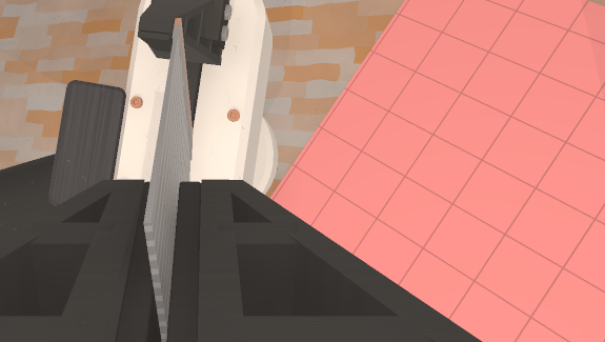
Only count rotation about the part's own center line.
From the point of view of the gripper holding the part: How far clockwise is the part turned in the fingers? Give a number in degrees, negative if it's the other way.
-4.6
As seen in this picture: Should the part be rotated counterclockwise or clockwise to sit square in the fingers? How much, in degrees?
clockwise, 4.6 deg
